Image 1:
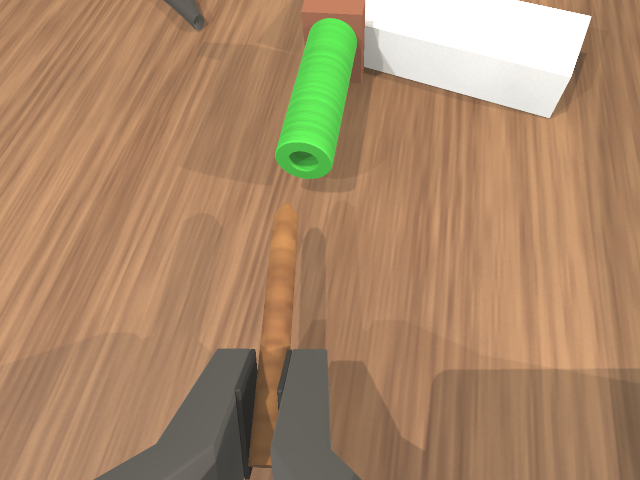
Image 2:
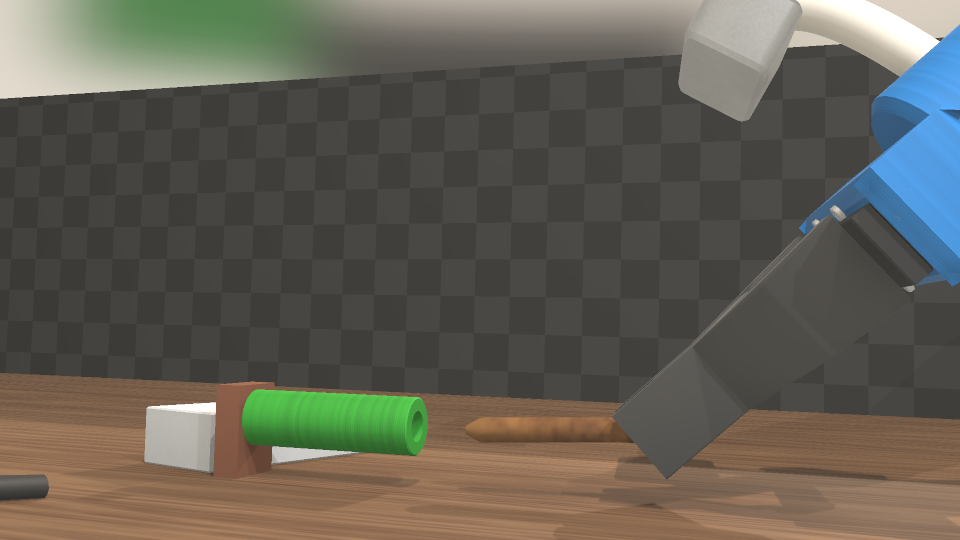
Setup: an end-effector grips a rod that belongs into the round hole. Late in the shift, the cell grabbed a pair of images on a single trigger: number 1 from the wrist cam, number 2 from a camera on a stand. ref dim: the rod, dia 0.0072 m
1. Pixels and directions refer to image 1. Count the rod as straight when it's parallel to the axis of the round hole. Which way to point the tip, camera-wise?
Toward the camera.
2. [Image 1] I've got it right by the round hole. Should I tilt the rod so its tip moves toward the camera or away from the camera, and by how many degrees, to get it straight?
Tip toward the camera, 4.5°
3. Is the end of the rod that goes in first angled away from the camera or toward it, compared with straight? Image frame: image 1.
away
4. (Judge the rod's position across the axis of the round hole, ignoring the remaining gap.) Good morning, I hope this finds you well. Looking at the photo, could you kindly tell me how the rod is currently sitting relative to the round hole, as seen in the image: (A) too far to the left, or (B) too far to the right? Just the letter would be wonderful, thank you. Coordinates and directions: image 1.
A
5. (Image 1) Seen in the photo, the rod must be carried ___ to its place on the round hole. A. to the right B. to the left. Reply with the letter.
A
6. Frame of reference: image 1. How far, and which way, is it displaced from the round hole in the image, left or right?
2 mm left
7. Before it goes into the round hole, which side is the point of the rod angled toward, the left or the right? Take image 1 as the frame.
It's angled toward the left.
